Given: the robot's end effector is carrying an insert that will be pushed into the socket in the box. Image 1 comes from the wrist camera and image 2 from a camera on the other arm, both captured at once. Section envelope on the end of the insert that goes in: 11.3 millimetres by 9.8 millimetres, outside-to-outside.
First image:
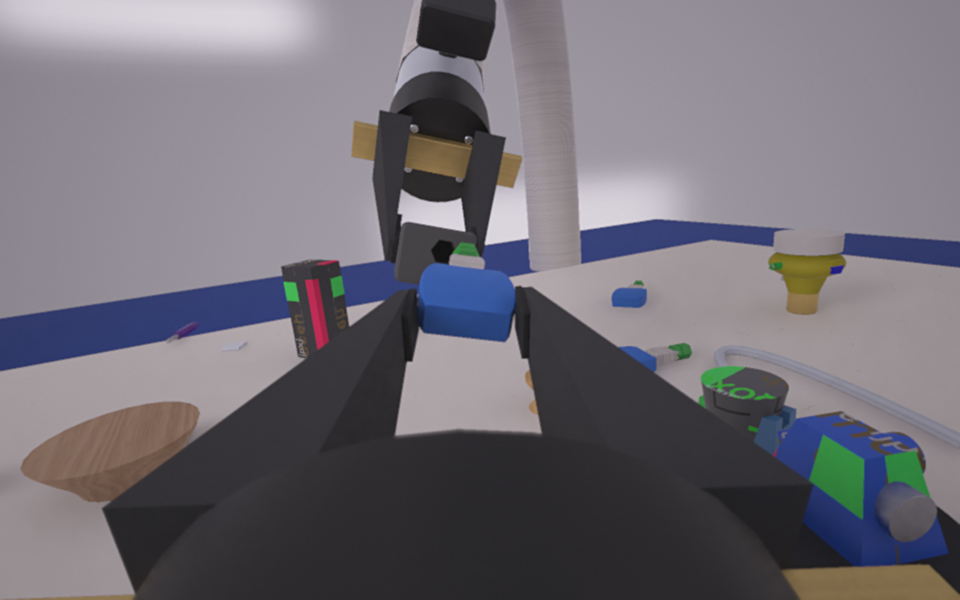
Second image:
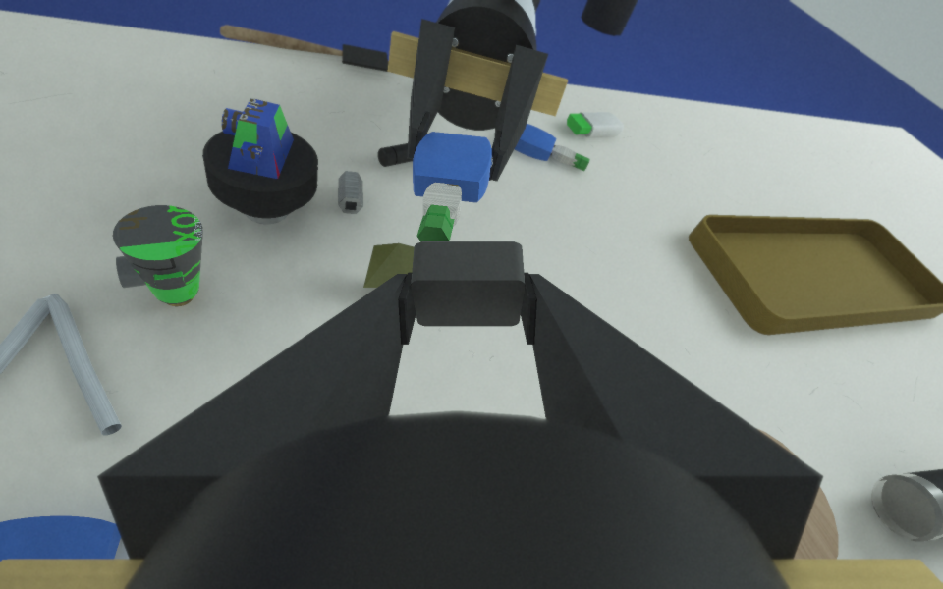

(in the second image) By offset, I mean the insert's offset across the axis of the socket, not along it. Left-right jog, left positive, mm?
-8.8 mm
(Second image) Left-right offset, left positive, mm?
8.8 mm
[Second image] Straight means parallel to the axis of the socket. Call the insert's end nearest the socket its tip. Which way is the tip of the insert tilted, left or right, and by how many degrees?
Left, 6.5 degrees
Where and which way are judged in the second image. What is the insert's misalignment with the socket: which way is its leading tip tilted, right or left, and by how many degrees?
Left, 6.5 degrees
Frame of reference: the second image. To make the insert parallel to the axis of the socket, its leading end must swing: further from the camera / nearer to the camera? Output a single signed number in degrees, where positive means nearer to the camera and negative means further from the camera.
-13.9
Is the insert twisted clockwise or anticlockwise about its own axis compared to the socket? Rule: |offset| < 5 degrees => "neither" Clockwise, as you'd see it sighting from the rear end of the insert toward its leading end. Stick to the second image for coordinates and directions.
neither
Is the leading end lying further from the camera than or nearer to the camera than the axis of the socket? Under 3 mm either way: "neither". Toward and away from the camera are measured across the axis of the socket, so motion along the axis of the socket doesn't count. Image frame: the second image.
neither
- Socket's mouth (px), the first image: (443, 252)
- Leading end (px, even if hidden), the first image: (466, 253)
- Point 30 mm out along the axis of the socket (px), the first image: (451, 256)
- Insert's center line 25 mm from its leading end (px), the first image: (466, 272)
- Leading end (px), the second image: (433, 238)
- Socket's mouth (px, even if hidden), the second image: (458, 259)
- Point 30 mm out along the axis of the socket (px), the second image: (460, 194)
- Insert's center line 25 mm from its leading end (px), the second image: (443, 200)
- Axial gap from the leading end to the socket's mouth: 8.0 mm
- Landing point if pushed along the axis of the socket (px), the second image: (432, 257)
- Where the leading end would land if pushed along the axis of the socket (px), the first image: (463, 252)
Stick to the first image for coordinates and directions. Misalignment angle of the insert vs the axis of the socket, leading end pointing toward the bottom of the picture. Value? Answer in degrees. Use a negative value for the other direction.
-13.0
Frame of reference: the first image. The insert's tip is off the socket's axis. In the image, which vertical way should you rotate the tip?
Down
